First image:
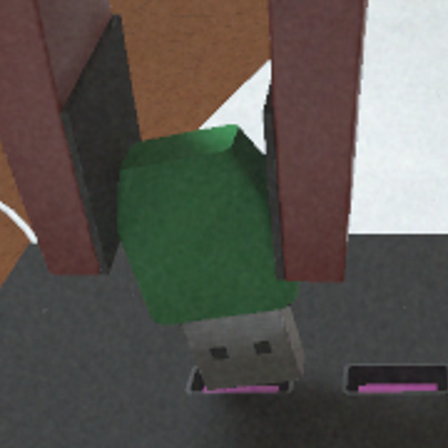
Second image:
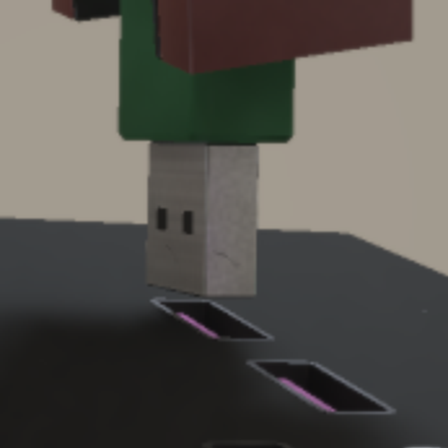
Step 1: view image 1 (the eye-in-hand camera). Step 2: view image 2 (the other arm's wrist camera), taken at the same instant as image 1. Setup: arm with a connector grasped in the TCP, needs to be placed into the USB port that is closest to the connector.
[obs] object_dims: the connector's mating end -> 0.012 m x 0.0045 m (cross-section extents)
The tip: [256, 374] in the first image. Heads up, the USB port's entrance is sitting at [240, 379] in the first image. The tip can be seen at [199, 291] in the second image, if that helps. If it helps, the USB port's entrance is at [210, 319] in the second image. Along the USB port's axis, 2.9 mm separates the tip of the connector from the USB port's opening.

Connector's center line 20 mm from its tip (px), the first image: [208, 236]
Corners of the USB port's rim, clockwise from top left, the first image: [196, 367], [292, 366], [287, 392], [189, 392]
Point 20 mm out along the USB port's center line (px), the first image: [219, 241]
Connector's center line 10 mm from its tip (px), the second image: [201, 166]
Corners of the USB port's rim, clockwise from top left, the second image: [154, 300], [207, 302], [269, 339], [213, 338]
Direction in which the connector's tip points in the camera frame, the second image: [-0.02, 1.00, 0.04]
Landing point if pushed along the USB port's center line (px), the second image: [194, 326]
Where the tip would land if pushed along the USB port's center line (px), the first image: [259, 392]
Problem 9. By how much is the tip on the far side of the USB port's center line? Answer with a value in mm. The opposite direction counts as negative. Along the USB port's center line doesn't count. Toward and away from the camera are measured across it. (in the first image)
-3.1
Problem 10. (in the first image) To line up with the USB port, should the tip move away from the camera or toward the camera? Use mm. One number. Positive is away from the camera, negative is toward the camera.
3.1
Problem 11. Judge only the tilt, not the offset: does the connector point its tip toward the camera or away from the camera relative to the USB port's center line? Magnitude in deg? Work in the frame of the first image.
0 degrees
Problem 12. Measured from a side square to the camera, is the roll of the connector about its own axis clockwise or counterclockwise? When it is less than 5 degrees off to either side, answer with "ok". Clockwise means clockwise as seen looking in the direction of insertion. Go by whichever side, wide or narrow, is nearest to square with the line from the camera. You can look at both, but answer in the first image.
Clockwise
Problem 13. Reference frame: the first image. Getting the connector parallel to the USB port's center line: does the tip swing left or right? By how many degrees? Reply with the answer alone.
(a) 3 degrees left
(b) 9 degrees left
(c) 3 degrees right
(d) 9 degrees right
b
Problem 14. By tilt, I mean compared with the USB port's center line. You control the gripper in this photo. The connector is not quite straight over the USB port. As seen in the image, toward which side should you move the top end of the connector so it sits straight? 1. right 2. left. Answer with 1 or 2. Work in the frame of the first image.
1
